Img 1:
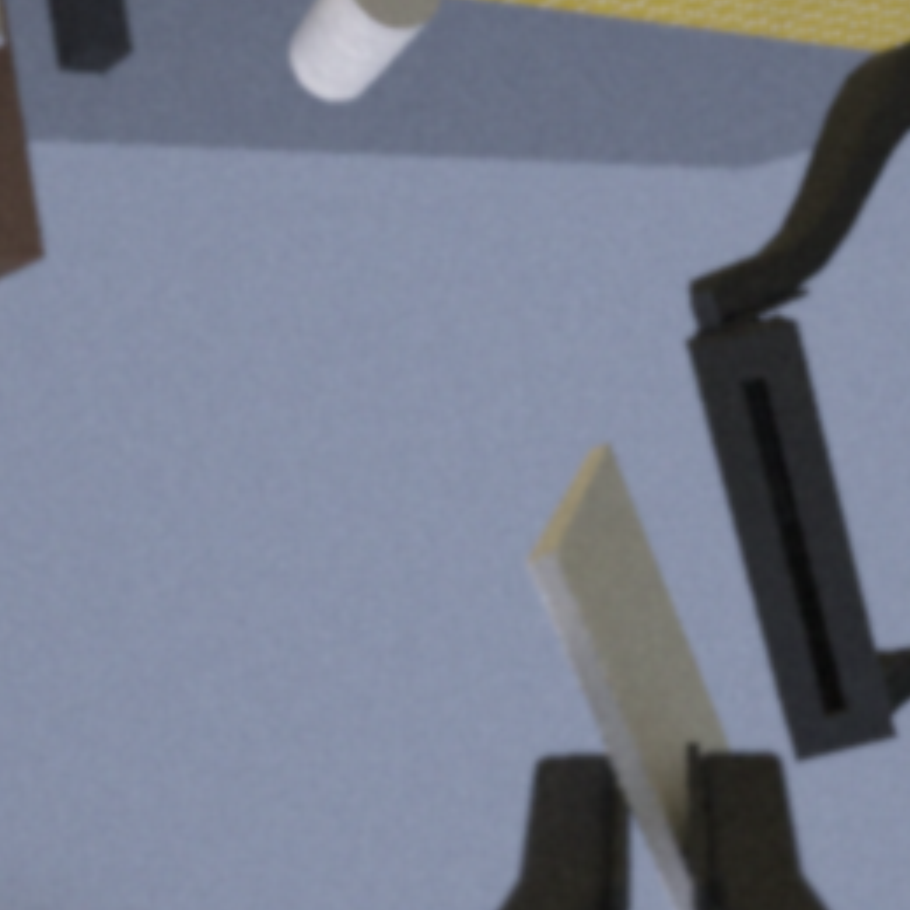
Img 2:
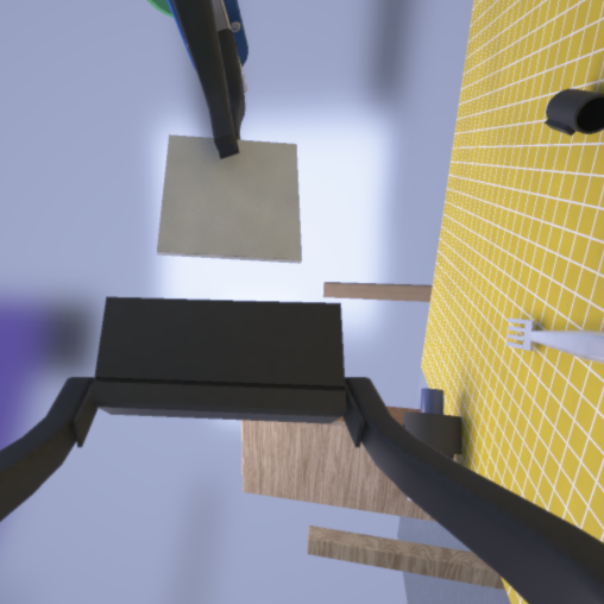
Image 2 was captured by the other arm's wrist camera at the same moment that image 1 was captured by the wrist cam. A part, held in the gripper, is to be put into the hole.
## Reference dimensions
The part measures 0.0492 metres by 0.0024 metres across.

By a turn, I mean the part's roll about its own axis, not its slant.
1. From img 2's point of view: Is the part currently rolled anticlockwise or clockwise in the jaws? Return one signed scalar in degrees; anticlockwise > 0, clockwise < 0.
-20

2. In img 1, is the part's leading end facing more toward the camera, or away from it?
away

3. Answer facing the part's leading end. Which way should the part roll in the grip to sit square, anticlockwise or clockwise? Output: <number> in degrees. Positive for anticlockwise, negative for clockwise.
+20

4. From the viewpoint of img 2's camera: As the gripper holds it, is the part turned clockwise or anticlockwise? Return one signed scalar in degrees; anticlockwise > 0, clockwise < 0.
-20

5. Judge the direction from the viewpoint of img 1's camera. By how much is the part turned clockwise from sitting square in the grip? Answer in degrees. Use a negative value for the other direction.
-20
